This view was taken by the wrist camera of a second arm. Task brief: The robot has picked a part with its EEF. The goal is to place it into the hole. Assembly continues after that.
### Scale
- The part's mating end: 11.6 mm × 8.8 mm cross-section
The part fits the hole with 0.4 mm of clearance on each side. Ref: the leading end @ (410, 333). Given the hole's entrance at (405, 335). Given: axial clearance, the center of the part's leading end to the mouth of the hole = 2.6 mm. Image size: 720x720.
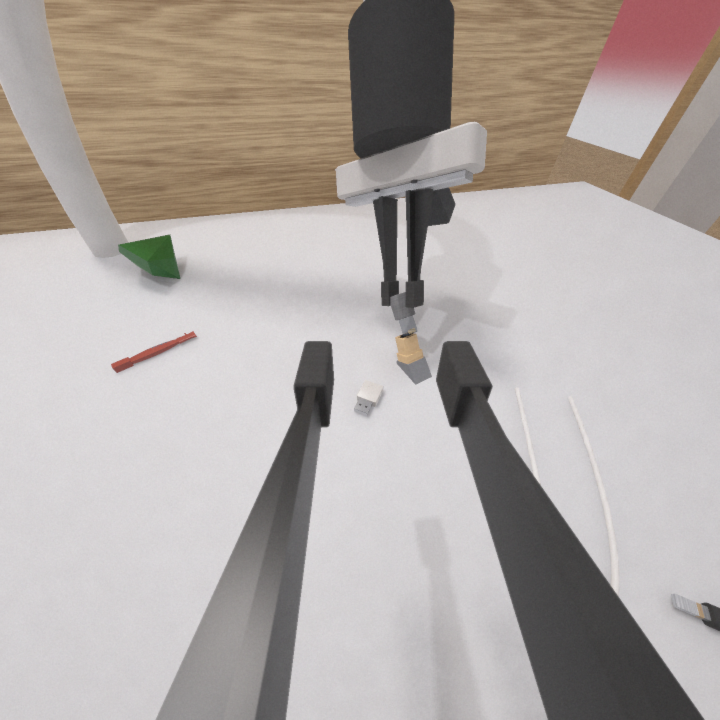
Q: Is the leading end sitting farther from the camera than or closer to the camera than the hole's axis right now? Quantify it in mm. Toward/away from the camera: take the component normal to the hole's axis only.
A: Hard to tell from this view: somewhere between 16.0 mm closer and 2.0 mm closer. I'd look again from closer, or from another side.

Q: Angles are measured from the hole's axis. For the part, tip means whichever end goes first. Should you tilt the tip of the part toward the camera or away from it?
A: away

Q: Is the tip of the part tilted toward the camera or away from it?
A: toward

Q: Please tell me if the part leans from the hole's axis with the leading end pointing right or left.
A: right

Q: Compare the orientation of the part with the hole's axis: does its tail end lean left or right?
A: left

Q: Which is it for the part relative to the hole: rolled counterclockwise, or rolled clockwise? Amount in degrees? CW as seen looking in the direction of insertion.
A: Unclear from this view: probably between 13° clockwise and 22° counterclockwise. I'd look again from closer, or from another side.

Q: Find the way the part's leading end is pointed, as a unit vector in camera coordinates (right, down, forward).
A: [0.32, 0.94, 0.12]

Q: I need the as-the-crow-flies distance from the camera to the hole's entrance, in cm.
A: 28.0 cm

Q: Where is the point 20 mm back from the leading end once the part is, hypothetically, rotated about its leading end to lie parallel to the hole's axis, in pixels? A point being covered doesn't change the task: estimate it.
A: (406, 312)

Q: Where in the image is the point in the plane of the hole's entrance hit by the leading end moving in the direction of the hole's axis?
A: (411, 336)

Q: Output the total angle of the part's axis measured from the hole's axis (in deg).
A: 12
